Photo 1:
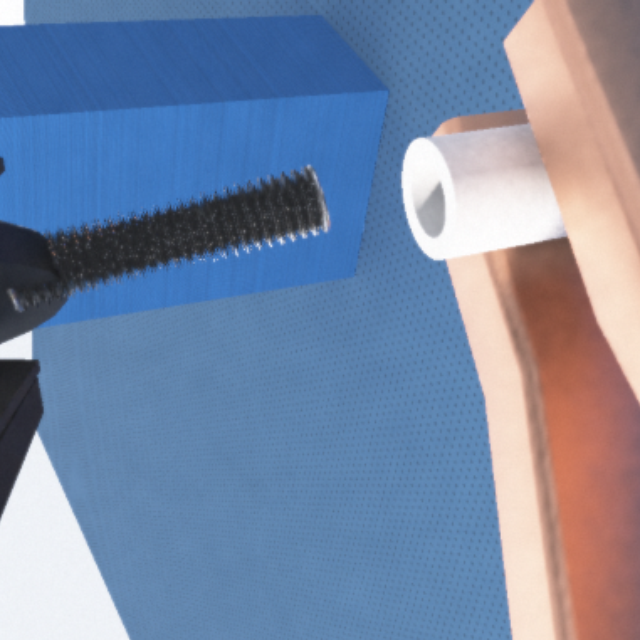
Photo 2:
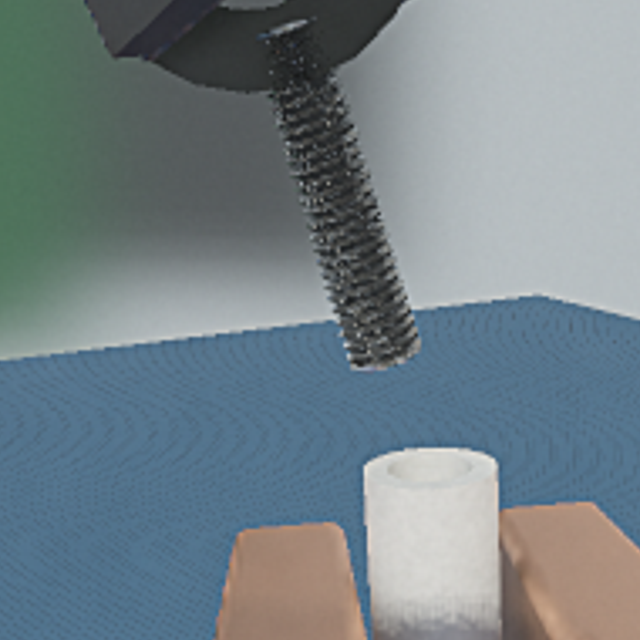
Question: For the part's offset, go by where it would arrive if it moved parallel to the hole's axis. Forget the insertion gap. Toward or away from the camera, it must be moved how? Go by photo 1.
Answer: Toward the camera
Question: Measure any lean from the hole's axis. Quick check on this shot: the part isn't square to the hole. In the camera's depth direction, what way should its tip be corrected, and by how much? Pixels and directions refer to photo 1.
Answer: Away from the camera, 13°
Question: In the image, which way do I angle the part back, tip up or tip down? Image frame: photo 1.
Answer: Tip down
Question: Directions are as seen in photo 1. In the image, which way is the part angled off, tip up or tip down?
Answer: Tip up
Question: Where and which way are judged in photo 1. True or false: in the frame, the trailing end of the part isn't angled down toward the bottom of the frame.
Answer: False
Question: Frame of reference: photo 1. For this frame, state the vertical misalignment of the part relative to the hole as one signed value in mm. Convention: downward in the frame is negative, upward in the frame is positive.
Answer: +1 mm
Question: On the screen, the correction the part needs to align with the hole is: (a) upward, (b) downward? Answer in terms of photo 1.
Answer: (b) downward
